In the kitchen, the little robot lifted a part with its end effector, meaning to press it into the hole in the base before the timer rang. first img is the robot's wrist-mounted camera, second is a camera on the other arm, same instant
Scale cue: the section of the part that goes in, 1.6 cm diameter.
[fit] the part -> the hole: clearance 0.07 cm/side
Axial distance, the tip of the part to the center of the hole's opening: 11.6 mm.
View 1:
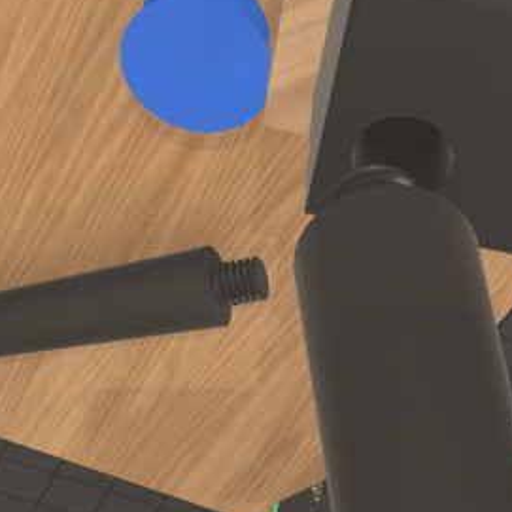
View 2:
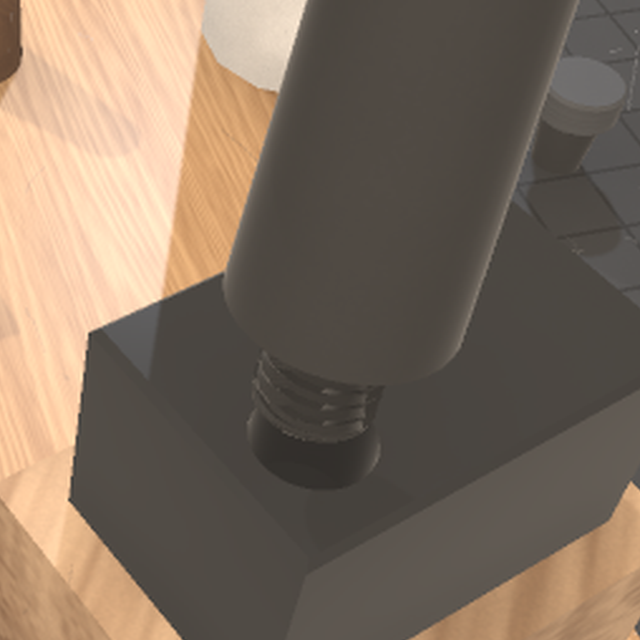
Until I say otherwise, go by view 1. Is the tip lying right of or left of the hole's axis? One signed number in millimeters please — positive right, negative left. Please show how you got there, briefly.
Tip at (375, 203), hole at (402, 160)
Gap along the axis ≈ 11.6 mm
Pushed straight in, it lands at (375, 162)
Its miss has a component of 26.9 px left
Scale that way ≈ 5.85 px/mm
Offset = 26.9 / 5.85 = 4.6 mm
=> -4.6

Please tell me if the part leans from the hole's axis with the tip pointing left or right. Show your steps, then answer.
Tip at (375, 203)
50 mm back along its center line: (417, 419)
If it were straight, that would be at (375, 427)
The difference has a component of 42.6 px right
At about 7.52 px/mm, that's 42.6 / 7.52 = 5.7 mm
Its back end leans asin(5.7 / 50) = 7° that way, so its tip points left
=> left

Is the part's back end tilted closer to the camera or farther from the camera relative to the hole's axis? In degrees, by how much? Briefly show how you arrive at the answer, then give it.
If it were straight, the part would be seen about 36° from end-on
It's seen about 35° from end-on
Its back end leans 36 - 35 = 1° closer to the camera, so its tip points farther from the camera
=> 1° closer
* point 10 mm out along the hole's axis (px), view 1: (403, 195)
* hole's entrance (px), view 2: (313, 437)
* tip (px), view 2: (311, 400)
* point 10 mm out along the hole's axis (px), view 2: (328, 387)
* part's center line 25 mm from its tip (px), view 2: (362, 243)
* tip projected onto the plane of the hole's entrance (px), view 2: (295, 458)

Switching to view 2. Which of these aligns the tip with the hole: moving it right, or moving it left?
right

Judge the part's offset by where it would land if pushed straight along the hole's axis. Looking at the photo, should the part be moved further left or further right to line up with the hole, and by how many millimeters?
Further right, 1.6 mm
